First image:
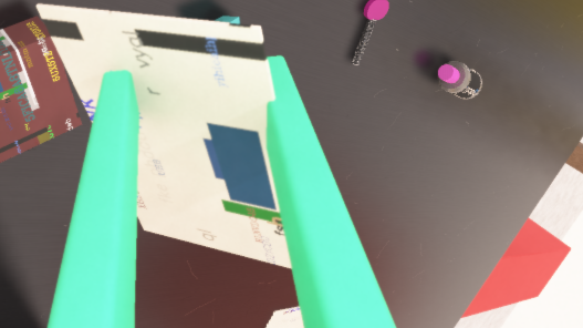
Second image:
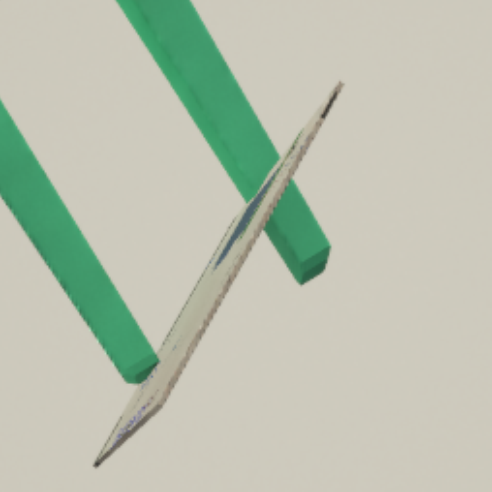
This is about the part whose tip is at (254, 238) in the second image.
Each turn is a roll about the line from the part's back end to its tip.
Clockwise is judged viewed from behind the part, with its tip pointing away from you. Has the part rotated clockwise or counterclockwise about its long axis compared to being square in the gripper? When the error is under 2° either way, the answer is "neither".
clockwise
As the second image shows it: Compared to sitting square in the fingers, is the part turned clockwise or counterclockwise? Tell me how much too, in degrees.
29° counterclockwise
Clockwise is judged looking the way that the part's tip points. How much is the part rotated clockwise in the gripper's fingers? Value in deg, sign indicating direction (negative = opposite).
29
